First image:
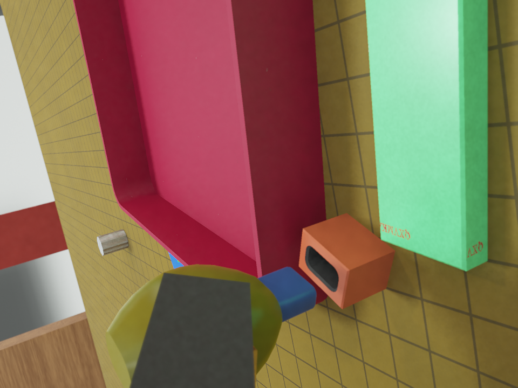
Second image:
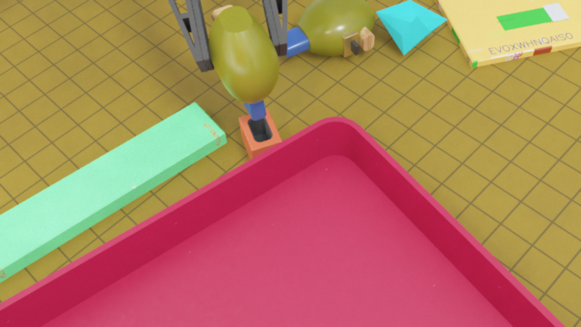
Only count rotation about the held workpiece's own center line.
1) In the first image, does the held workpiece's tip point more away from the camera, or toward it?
away
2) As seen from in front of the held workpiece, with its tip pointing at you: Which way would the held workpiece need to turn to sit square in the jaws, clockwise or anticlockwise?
anticlockwise
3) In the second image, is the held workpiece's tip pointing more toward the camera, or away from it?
away
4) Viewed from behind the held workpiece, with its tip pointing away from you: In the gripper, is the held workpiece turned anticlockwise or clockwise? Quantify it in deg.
anticlockwise, 13 degrees
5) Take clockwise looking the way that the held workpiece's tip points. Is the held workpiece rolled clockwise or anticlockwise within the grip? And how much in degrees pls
anticlockwise, 13 degrees
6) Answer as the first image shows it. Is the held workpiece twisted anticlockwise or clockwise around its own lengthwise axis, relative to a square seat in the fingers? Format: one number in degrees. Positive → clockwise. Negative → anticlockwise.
-13
